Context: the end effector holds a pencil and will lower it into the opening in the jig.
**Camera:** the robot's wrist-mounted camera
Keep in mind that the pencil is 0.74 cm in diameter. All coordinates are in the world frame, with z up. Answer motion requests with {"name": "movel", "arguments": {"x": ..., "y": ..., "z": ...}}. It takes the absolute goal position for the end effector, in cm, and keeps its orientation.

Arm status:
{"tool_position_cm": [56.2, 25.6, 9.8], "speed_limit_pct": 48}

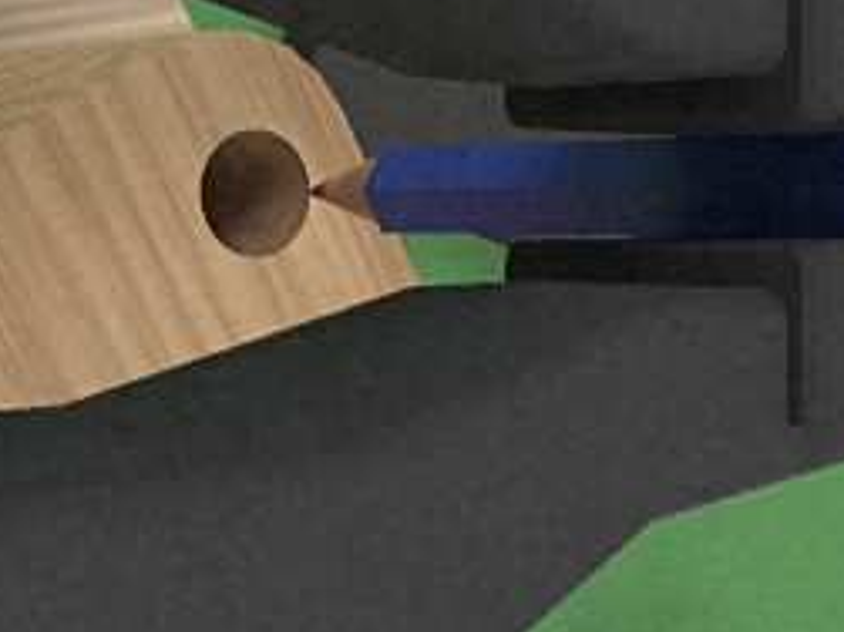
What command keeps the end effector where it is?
{"name": "movel", "arguments": {"x": 56.2, "y": 25.6, "z": 9.8}}

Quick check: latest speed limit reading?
48%
